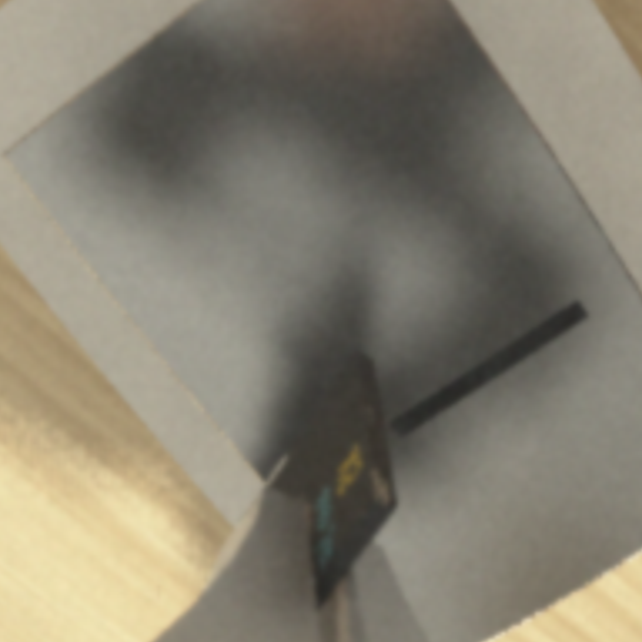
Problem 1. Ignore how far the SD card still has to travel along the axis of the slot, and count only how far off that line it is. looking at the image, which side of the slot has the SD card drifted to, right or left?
left
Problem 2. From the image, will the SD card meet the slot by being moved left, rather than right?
No
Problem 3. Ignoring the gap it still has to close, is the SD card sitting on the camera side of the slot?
No
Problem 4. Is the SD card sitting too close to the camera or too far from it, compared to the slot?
Too far
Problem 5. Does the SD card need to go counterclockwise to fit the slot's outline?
No
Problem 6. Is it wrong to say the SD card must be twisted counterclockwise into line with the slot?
Yes
